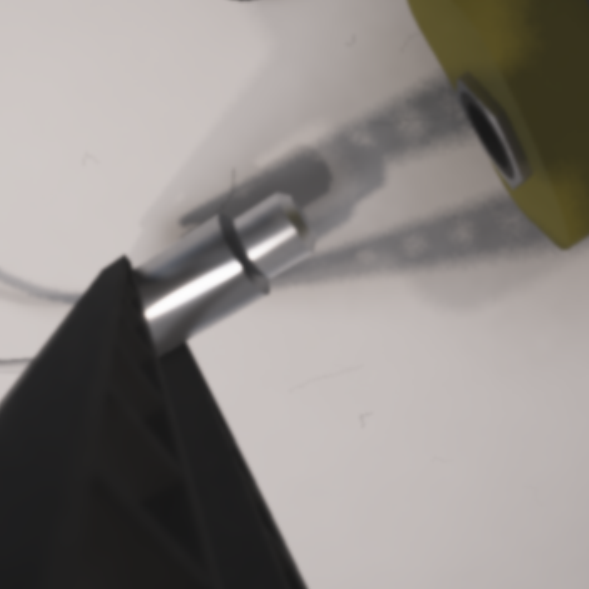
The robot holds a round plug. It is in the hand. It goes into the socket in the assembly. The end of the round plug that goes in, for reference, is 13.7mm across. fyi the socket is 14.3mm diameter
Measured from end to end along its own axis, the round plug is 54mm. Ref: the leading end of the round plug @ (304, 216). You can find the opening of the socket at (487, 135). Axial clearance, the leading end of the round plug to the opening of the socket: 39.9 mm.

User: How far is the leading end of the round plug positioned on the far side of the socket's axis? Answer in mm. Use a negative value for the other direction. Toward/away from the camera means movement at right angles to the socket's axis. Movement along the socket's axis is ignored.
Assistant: -2.6
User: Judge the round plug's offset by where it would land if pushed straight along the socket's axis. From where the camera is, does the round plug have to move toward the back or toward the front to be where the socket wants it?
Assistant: back
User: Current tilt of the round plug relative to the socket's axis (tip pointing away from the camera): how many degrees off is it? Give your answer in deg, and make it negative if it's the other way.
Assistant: 2.3
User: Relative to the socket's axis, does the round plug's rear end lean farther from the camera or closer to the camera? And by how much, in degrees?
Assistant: 2.3° closer
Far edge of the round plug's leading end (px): (306, 216)
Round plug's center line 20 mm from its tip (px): (220, 268)
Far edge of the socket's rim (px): (481, 138)
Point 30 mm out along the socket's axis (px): (360, 213)
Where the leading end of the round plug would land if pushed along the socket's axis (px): (476, 110)
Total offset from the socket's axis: 5.7 mm
